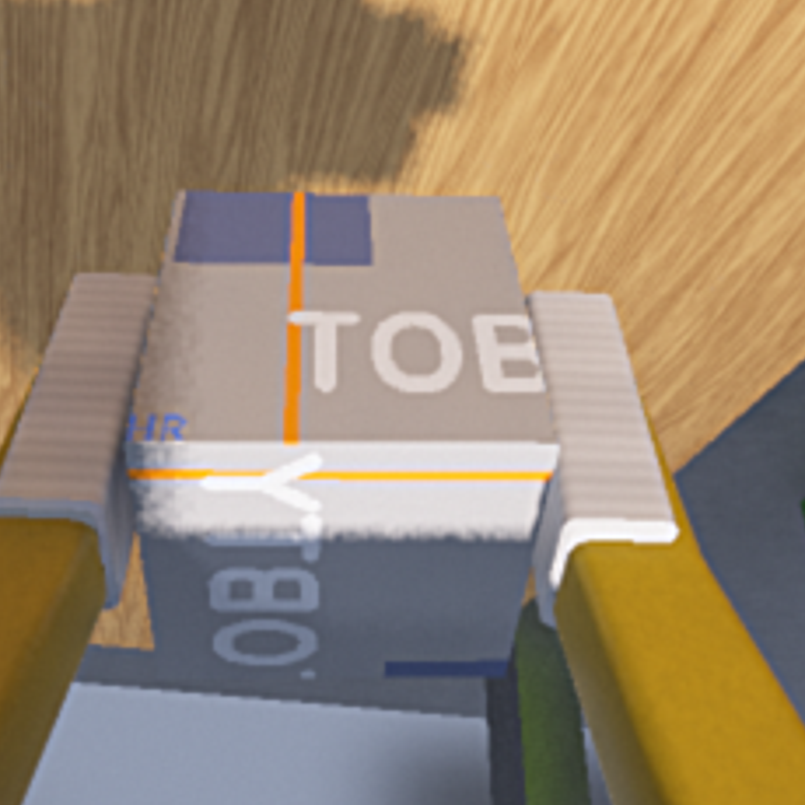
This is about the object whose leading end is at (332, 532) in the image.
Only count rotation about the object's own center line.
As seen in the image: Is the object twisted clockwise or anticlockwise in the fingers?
Anticlockwise
